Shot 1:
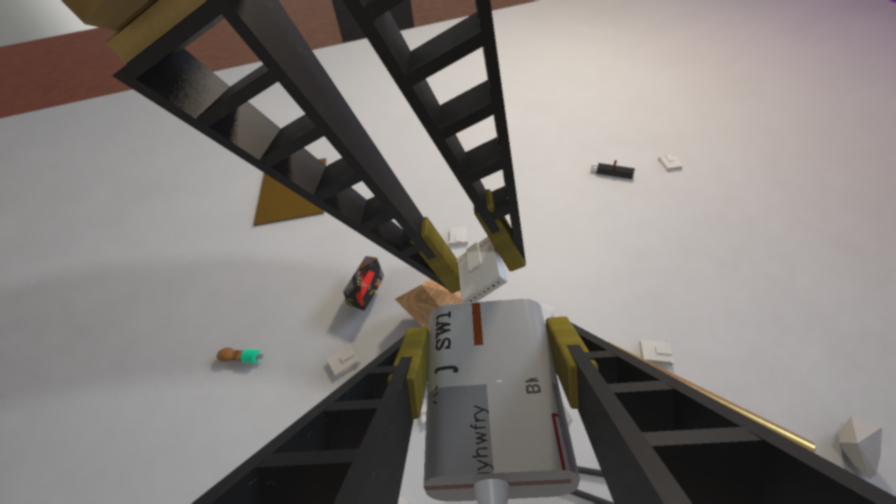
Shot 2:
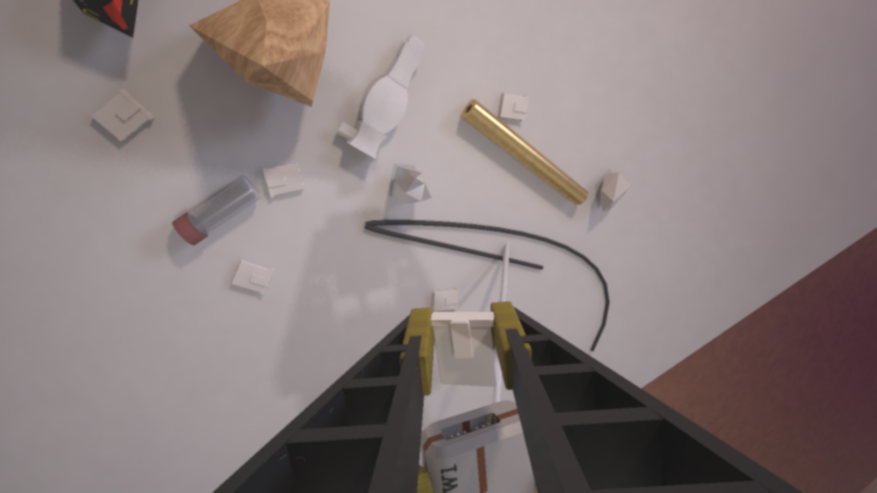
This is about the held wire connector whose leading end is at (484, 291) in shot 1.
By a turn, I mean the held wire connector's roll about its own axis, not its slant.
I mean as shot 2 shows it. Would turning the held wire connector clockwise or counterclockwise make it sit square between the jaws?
Counterclockwise
